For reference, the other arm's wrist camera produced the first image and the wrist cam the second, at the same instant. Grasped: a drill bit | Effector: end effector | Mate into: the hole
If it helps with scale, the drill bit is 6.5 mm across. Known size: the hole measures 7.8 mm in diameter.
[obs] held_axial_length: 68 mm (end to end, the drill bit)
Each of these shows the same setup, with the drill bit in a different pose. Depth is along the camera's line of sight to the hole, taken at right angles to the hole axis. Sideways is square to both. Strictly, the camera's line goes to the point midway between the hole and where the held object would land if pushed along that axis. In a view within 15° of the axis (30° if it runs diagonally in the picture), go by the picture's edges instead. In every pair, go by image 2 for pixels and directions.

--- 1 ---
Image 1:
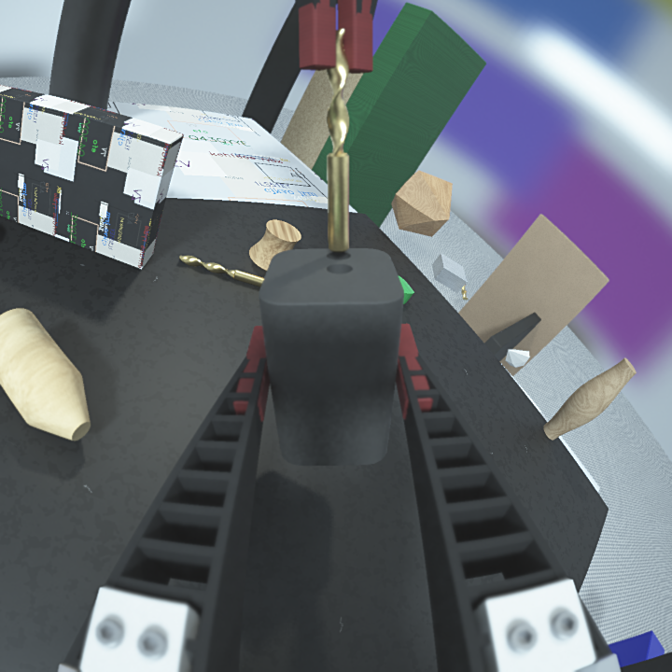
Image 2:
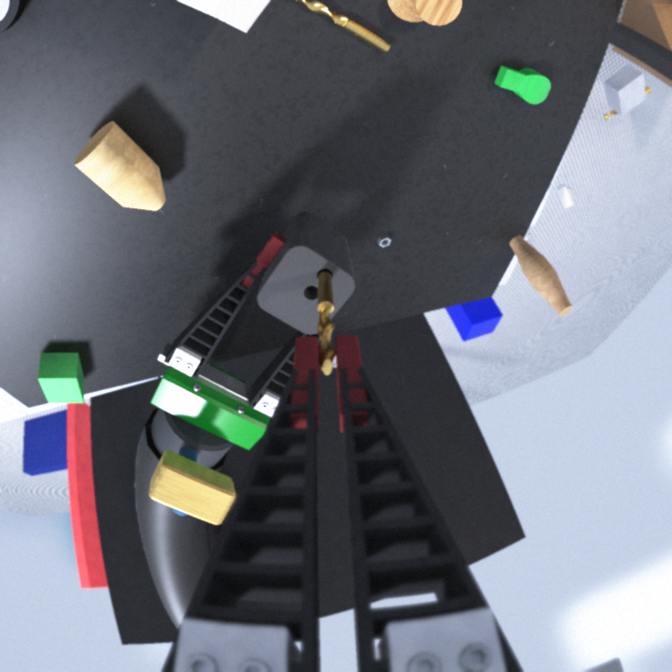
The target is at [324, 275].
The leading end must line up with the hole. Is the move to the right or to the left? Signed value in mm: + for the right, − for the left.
0.0
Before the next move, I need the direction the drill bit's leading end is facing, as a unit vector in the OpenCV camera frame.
[-0.04, -0.55, 0.83]

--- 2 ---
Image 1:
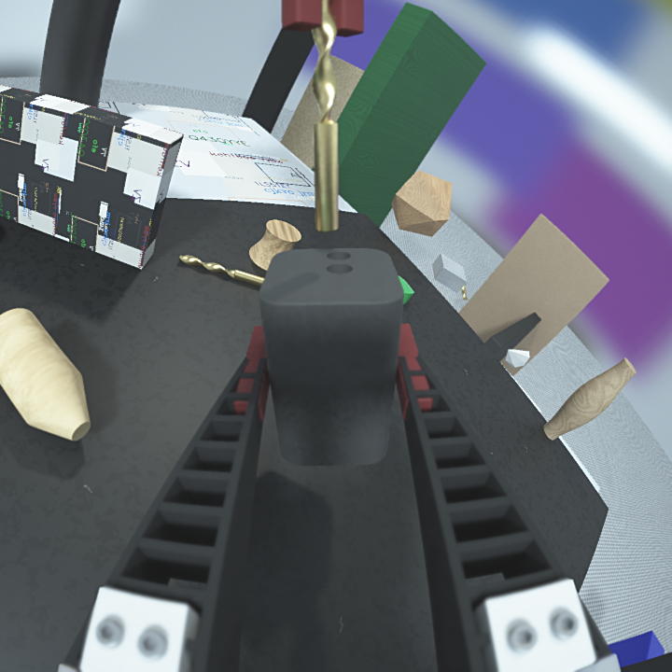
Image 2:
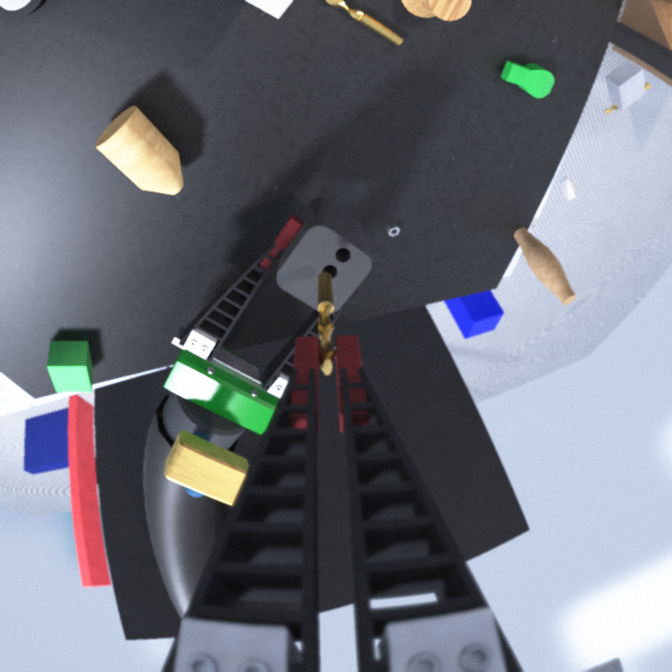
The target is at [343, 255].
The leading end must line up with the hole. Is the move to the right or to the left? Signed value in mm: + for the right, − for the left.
+9.6
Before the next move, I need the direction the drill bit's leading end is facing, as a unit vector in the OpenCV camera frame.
[-0.04, -0.55, 0.83]

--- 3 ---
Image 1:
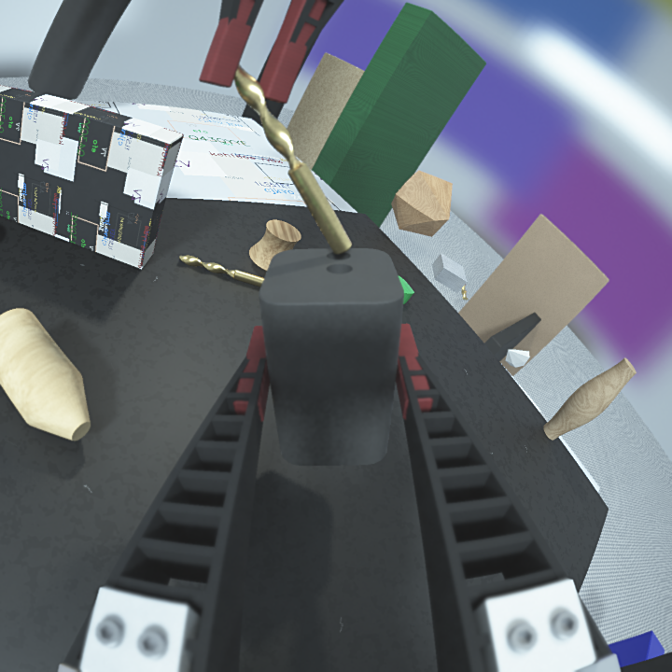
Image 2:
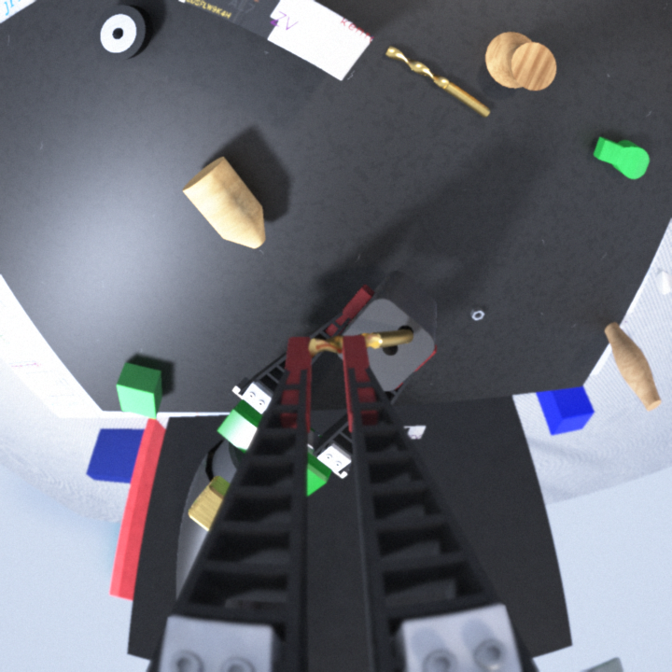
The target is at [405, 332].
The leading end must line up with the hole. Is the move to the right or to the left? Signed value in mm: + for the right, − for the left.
-1.5
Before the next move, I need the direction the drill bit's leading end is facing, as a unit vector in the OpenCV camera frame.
[0.60, -0.06, 0.80]

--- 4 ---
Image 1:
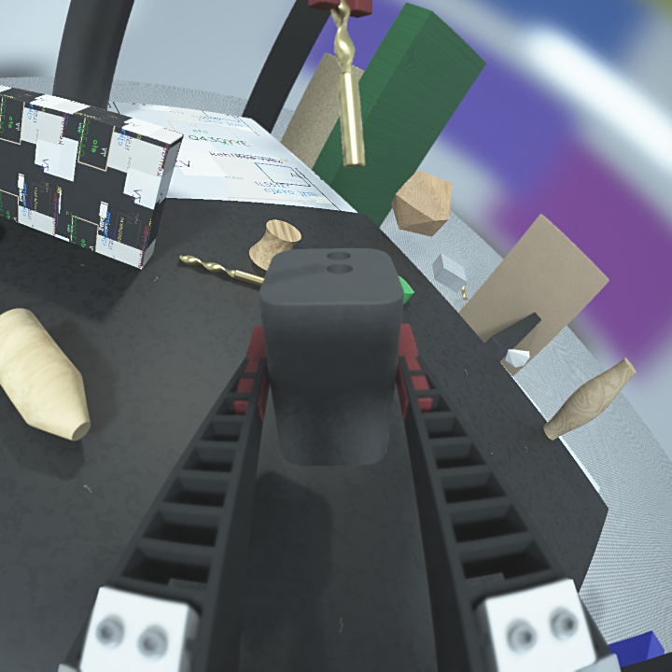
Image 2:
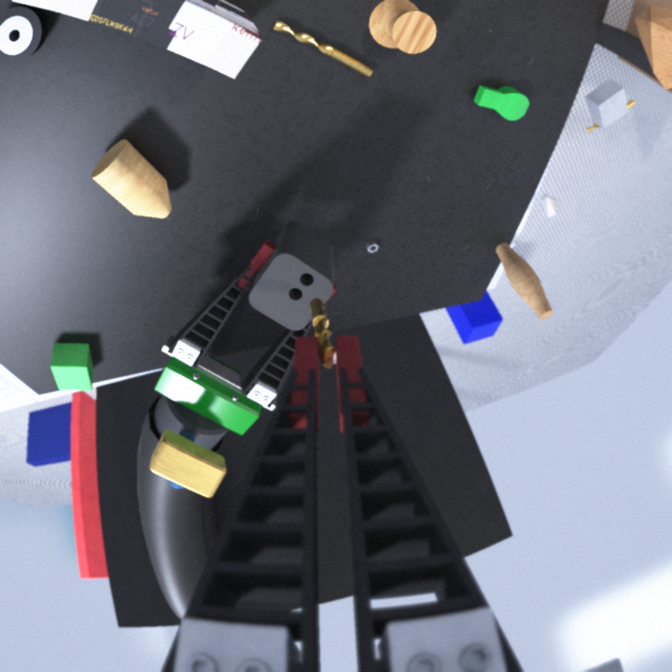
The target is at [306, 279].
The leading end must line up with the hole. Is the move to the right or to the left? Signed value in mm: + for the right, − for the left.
-6.3
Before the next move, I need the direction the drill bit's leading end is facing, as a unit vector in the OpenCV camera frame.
[-0.11, -0.33, 0.94]

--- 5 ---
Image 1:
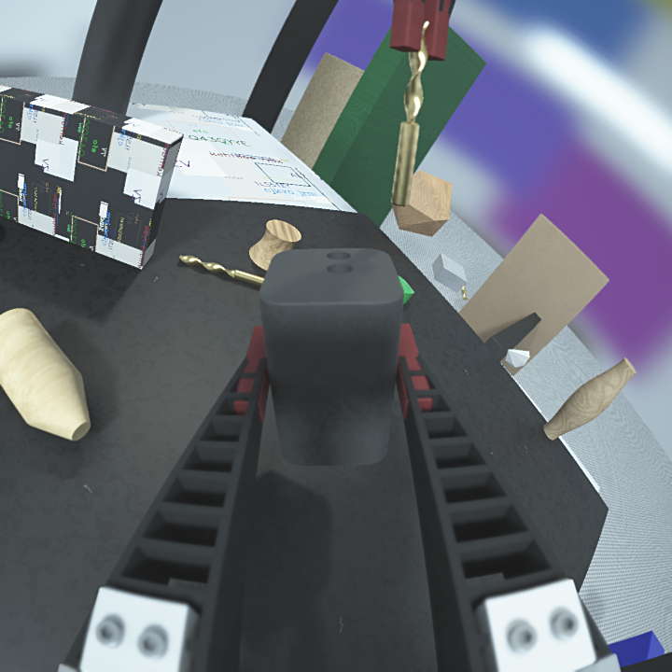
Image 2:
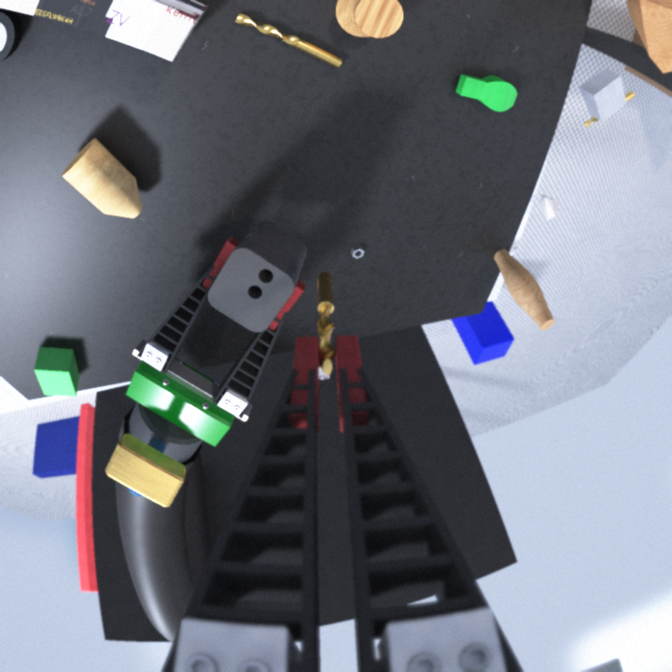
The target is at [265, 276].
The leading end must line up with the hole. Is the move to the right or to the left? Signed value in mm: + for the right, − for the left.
-27.7
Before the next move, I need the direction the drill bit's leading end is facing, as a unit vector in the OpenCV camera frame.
[-0.04, -0.55, 0.83]

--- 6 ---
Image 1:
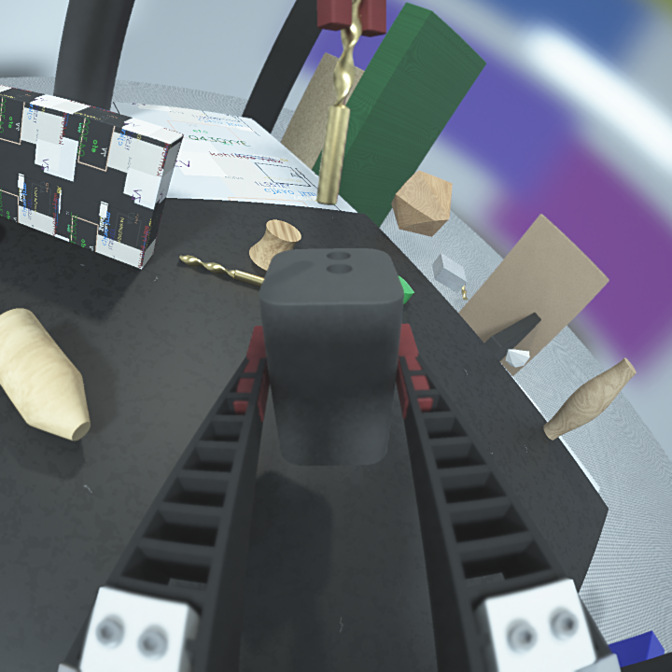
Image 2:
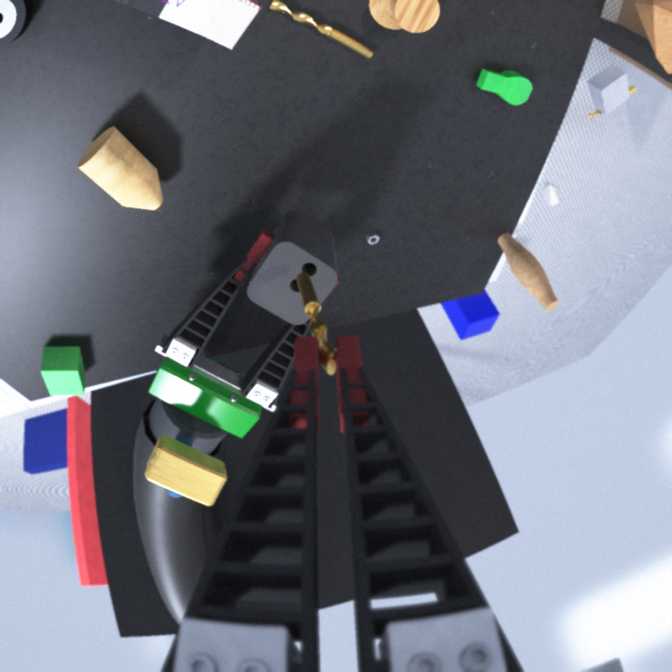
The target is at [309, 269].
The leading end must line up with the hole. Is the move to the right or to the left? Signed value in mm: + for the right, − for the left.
+2.7
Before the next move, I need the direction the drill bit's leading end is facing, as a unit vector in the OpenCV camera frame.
[-0.21, -0.54, 0.81]
